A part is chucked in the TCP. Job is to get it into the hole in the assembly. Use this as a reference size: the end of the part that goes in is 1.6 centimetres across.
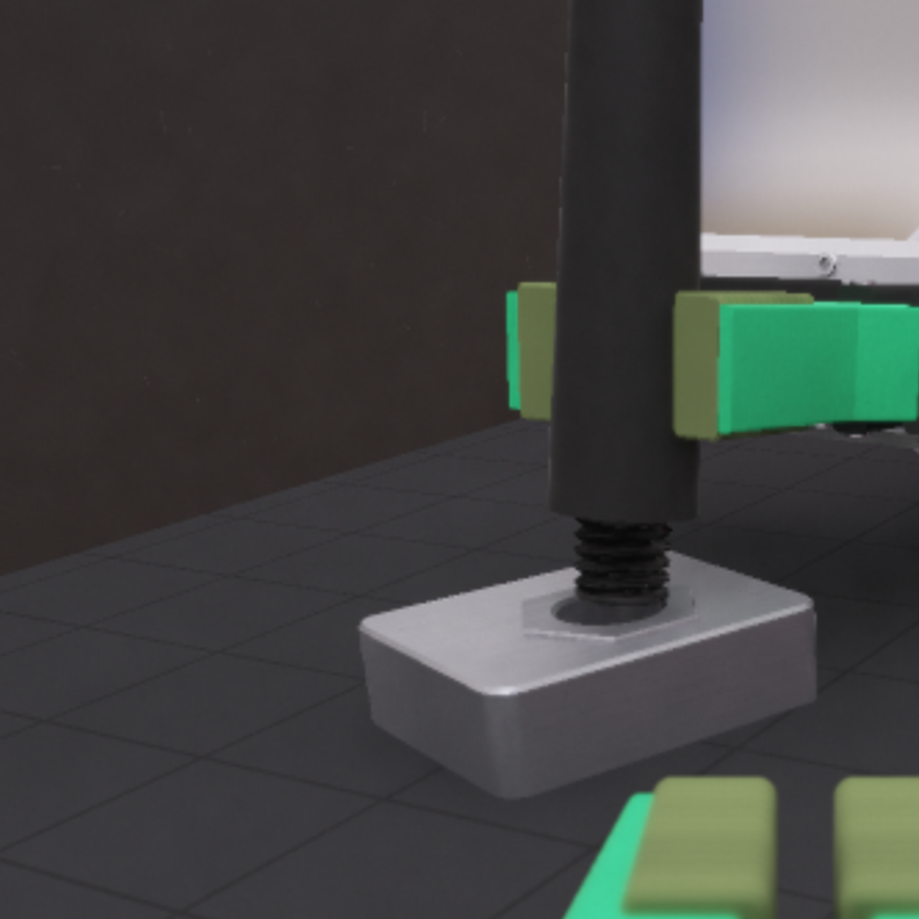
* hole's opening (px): (608,606)
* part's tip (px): (621,597)
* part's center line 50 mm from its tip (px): (629,273)
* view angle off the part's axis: 78°
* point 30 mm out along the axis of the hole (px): (591,420)
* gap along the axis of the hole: 1.1 mm
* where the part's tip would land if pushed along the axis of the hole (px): (622,603)

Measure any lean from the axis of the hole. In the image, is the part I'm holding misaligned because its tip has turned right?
No

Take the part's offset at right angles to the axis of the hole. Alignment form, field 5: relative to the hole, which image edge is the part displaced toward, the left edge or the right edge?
Right edge

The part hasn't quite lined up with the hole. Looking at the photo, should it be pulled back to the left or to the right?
It should be pulled back to the left.

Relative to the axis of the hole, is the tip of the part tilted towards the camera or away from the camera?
towards

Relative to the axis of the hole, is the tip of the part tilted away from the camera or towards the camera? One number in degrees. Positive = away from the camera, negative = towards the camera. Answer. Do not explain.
-5
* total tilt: 8°
